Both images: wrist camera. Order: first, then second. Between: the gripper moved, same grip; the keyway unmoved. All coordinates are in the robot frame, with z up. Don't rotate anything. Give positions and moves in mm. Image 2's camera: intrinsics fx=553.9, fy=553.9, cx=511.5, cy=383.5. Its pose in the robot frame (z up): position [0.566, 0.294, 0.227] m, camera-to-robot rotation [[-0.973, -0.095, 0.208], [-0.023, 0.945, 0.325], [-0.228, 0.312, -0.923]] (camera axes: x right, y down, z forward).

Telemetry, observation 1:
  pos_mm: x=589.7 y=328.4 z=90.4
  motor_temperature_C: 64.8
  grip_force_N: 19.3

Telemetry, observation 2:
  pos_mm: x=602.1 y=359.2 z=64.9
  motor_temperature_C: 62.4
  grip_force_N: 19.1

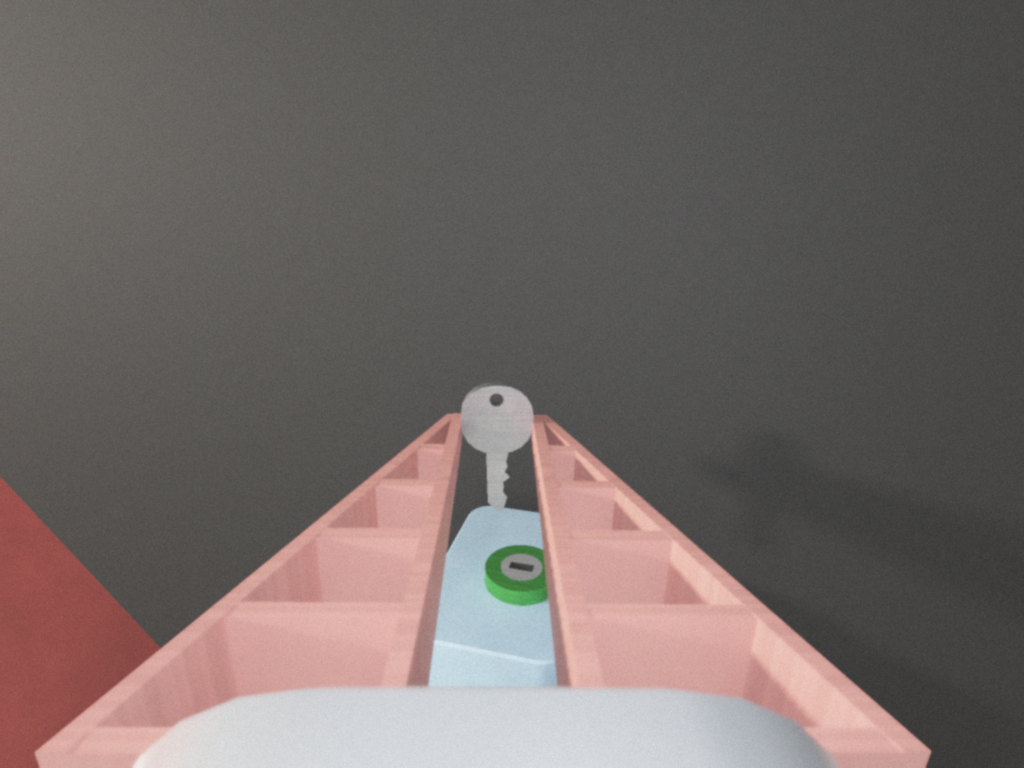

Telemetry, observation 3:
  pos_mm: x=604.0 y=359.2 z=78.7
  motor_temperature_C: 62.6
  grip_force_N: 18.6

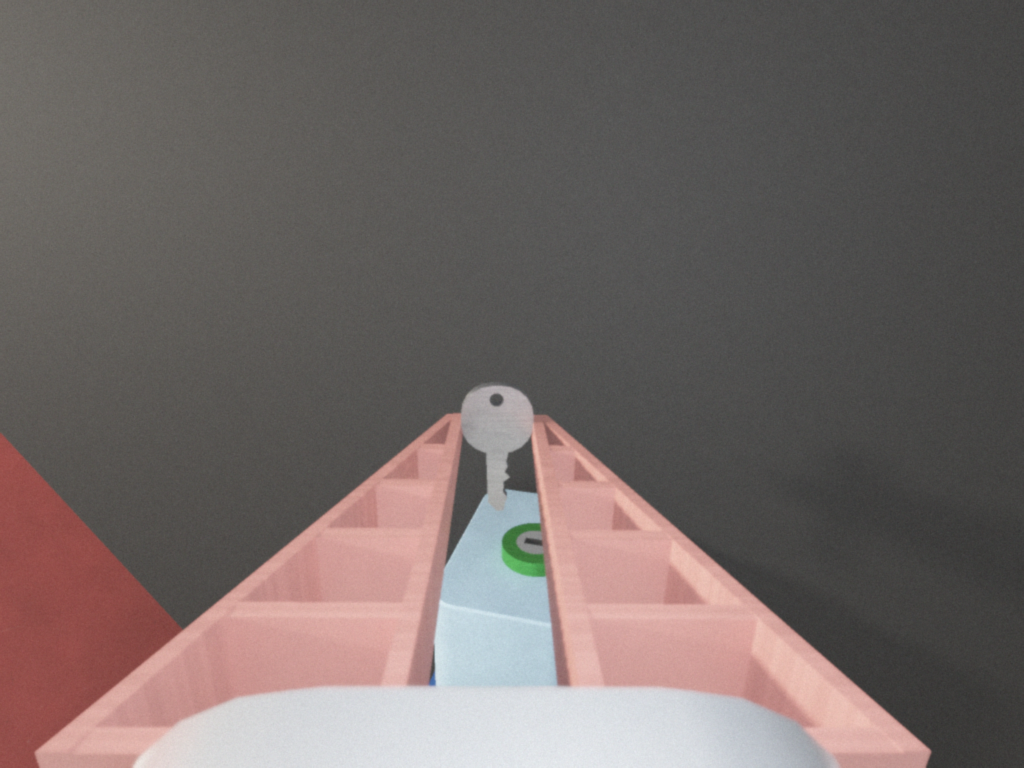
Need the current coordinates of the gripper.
x=604.0 y=359.2 z=78.7
